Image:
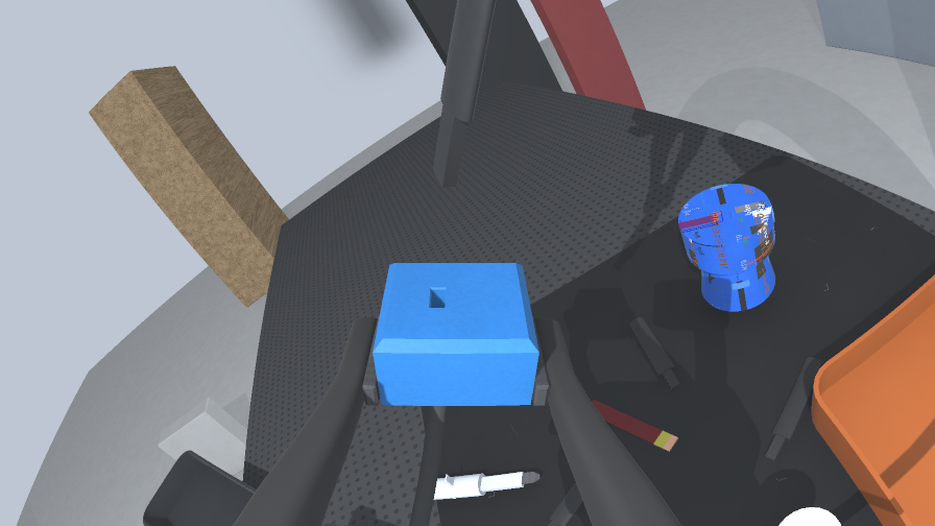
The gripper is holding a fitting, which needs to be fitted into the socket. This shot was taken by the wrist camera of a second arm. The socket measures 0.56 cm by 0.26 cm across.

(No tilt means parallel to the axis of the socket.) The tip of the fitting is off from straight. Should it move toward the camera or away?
toward
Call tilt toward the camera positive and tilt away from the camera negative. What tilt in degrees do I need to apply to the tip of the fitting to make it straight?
+8°
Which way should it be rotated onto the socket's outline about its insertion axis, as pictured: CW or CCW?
CW
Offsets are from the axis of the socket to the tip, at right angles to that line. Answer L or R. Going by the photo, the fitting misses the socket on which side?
R
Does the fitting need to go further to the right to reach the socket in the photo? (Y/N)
N
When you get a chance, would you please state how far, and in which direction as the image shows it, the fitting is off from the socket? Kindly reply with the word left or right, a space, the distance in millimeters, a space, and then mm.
right 1 mm
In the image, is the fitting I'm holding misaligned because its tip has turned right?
No
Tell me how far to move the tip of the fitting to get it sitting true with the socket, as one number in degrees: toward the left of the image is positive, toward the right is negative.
-8°
